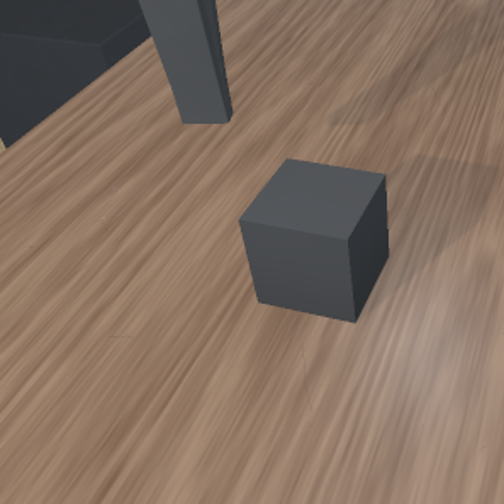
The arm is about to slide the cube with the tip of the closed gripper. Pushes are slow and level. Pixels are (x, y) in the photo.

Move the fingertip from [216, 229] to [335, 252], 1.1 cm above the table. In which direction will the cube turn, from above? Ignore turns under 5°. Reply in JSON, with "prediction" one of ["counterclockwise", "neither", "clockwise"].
{"prediction": "clockwise"}
